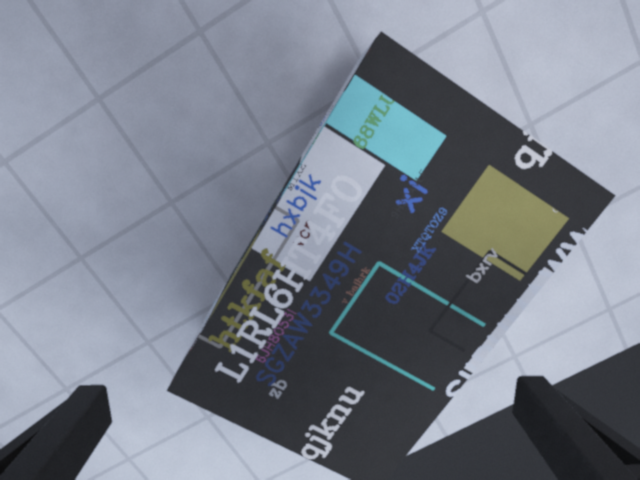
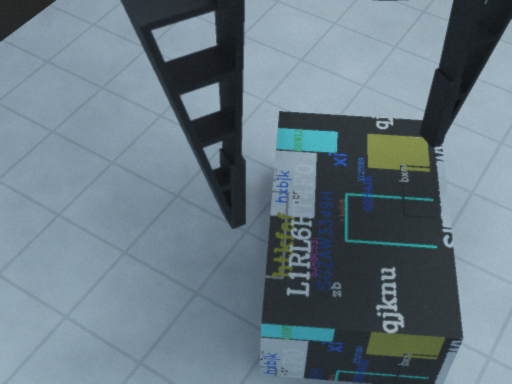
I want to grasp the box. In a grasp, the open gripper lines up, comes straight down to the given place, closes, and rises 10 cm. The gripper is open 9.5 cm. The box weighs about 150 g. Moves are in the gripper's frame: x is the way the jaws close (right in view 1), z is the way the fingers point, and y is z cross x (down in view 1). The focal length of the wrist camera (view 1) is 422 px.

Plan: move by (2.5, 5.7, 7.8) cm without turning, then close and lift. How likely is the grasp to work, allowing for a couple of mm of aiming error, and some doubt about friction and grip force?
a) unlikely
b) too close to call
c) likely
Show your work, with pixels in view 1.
Open fingertips: (263, 398) and (472, 394)
Their height above the table: 1.6 cm
Way in: clear.
The fingers overlap it by 3.4 cm from their tips.
They meet a corner or a slope.
That's too steep for friction to hold.
Answer: a

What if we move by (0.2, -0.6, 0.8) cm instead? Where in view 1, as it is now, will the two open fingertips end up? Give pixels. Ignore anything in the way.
(128, 361) and (510, 353)

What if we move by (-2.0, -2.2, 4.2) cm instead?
(96, 257) and (398, 253)
